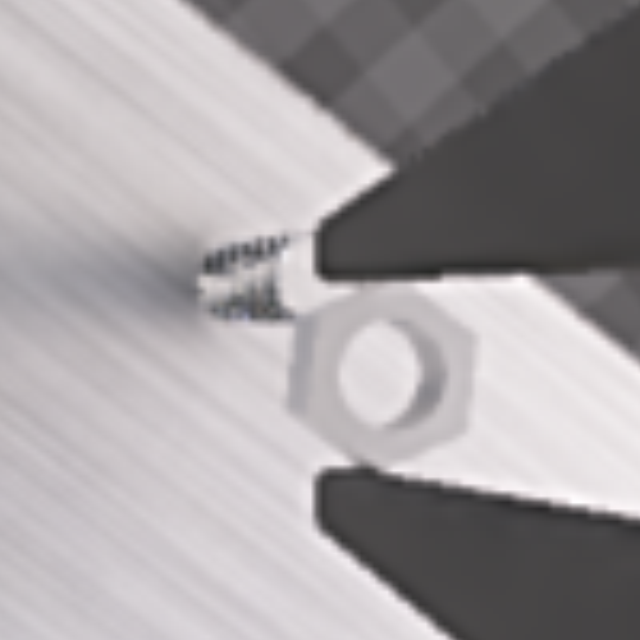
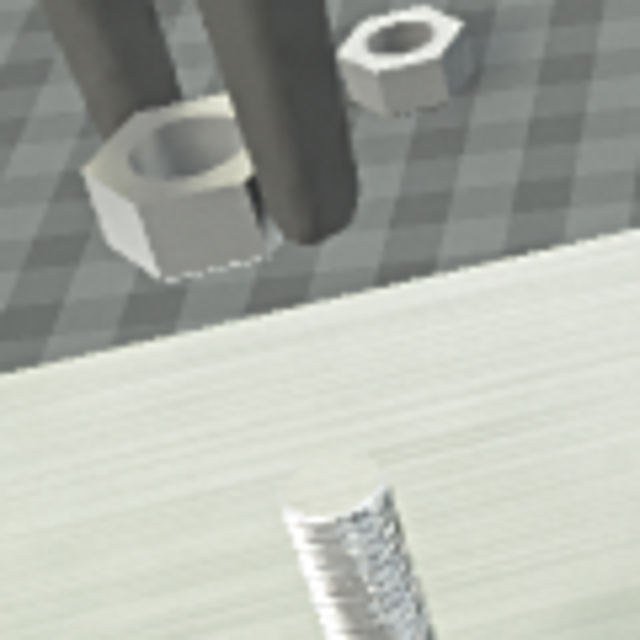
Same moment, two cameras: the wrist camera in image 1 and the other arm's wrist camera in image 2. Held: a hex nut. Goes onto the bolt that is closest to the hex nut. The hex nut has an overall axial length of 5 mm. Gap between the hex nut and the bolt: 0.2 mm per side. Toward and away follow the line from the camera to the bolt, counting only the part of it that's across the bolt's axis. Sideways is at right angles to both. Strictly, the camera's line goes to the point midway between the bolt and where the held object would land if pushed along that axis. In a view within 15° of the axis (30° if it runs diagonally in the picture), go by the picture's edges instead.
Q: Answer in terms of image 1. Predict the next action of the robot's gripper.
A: Shift the hex nut 5.9 mm up in the image and 1.4 mm away from the camera. Then push it straight on.
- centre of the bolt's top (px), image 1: [321, 276]
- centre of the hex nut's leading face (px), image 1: [367, 373]
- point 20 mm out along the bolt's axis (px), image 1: [419, 271]
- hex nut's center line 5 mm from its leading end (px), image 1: [393, 375]
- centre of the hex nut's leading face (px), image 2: [215, 225]
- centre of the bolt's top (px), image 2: [332, 485]
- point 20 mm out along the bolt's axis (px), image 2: [234, 187]
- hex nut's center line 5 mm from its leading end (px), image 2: [189, 148]
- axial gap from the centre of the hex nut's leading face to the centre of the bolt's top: 14.7 mm
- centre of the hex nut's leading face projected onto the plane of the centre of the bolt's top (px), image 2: [285, 437]
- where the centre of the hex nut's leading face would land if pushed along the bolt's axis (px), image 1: [299, 369]
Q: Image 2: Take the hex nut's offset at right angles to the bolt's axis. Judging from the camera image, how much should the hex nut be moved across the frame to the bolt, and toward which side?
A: 1.5 mm toward the right
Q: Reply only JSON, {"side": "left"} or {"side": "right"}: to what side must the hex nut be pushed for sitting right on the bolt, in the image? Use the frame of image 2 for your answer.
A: {"side": "right"}
